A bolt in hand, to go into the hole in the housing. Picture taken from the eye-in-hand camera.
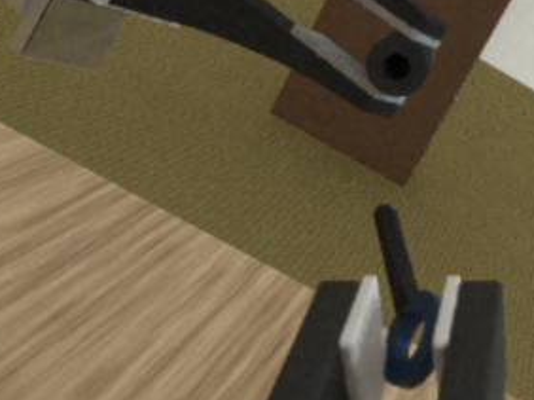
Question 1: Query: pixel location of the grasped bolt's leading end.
[385, 212]
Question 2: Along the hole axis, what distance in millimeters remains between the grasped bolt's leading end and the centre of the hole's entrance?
Unclear from nearly end-on: about 0 to 19 mm. A side view would settle it.
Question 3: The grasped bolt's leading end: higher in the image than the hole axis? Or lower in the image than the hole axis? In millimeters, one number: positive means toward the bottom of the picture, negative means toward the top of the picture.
28.5
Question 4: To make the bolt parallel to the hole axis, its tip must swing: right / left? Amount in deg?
right, 12°
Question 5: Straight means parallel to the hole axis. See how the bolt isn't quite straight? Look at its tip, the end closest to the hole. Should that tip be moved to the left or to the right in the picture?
Right
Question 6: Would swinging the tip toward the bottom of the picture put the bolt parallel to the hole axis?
yes
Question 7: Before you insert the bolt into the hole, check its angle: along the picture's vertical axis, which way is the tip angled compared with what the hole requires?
Up
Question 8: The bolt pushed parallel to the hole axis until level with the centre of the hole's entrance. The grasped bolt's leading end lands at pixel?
[392, 193]
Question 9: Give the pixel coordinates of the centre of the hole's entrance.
[396, 67]
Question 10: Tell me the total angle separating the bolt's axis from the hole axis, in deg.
20°
